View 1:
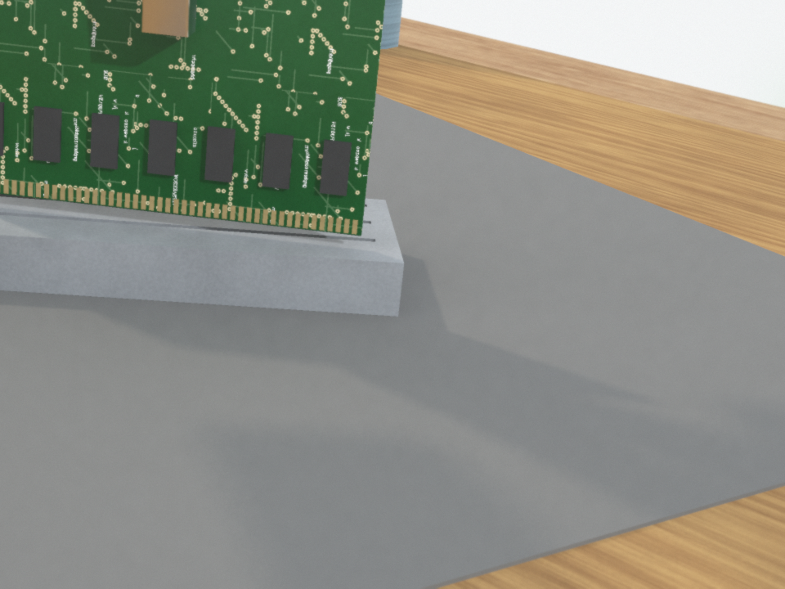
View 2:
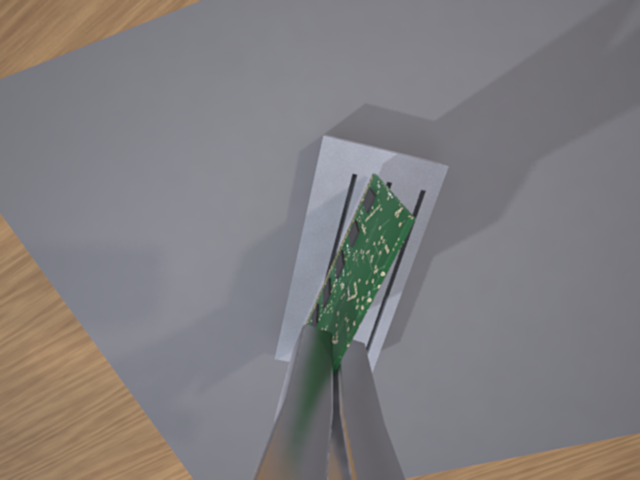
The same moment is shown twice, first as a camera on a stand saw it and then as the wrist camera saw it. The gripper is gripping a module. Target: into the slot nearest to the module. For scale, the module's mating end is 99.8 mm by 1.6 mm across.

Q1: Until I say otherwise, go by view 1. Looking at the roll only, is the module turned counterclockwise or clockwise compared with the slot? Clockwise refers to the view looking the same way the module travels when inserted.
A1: clockwise
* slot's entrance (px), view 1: [173, 225]
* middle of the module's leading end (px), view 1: [159, 211]
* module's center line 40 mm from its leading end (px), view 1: [168, 49]
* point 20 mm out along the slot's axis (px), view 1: [177, 147]
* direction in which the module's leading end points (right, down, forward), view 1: [-0.10, 0.94, 0.33]
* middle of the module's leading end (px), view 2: [329, 273]
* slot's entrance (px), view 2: [328, 276]
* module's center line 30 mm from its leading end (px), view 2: [329, 313]
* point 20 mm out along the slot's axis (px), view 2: [327, 300]
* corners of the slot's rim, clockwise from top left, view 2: [351, 177], [356, 179], [309, 354], [305, 353]
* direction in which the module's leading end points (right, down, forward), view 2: [0.00, -0.34, 0.94]
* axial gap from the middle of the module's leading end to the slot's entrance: 3.3 mm
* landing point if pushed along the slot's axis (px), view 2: [329, 269]
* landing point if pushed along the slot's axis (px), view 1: [158, 224]
